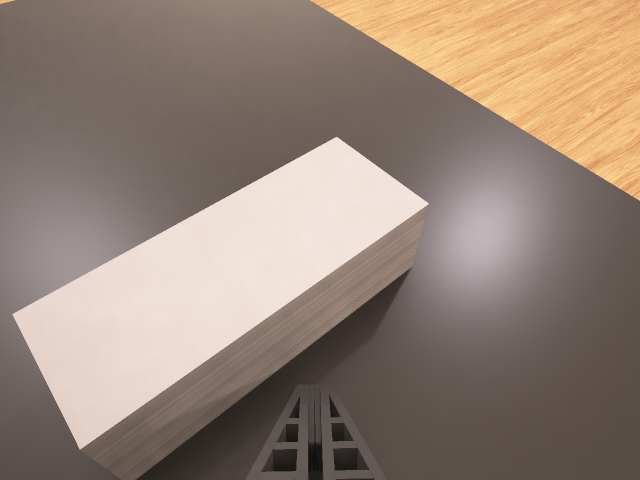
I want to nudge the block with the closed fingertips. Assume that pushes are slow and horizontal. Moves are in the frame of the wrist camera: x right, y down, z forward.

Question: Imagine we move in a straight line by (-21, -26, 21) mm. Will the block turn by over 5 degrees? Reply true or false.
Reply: false

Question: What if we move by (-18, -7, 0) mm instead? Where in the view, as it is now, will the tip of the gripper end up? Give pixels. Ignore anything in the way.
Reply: (264, 375)
